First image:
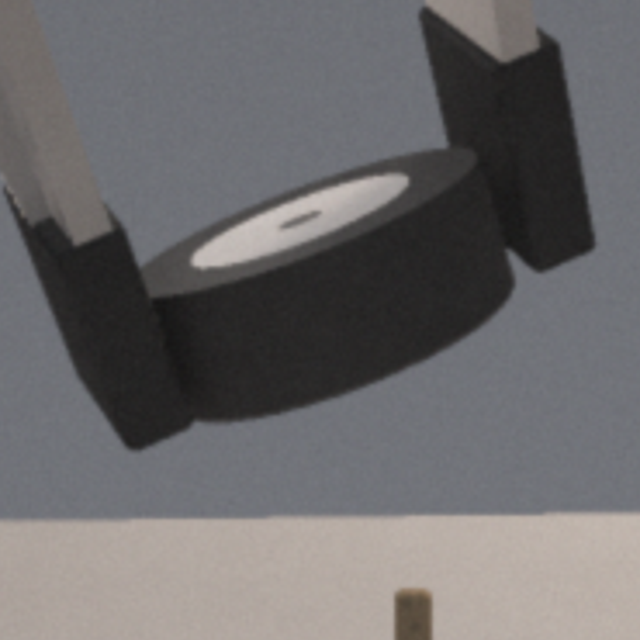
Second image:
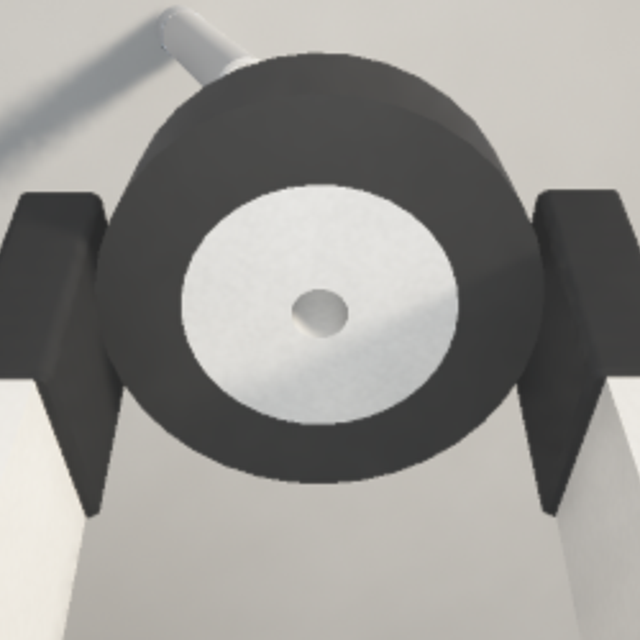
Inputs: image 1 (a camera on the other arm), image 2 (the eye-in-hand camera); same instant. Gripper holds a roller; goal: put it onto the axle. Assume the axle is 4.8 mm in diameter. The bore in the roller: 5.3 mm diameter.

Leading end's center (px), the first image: (344, 348)
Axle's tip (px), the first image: (413, 590)
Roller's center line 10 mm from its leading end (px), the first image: (313, 260)
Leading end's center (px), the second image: (319, 245)
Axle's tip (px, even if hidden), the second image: (305, 140)
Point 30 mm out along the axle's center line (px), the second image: (400, 221)
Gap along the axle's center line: 28 mm
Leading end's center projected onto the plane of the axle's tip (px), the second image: (245, 162)
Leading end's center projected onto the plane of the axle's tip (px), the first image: (349, 598)

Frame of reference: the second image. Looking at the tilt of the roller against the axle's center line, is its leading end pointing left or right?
Right

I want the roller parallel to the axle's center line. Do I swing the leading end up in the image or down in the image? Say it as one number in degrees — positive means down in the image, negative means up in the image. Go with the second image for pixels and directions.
1.3

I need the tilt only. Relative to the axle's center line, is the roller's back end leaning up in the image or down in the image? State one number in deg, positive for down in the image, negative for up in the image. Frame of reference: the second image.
1.3

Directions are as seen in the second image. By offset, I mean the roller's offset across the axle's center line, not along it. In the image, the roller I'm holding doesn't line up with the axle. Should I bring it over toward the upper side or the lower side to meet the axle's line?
upper

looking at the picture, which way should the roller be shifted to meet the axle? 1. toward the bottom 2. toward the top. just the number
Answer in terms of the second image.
2

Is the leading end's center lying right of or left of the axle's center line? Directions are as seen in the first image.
Left

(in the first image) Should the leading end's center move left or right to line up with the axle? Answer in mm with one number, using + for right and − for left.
8

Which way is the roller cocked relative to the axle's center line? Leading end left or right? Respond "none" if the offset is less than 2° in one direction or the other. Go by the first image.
Right

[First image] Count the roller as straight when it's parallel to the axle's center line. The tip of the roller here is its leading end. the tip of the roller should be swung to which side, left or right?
left
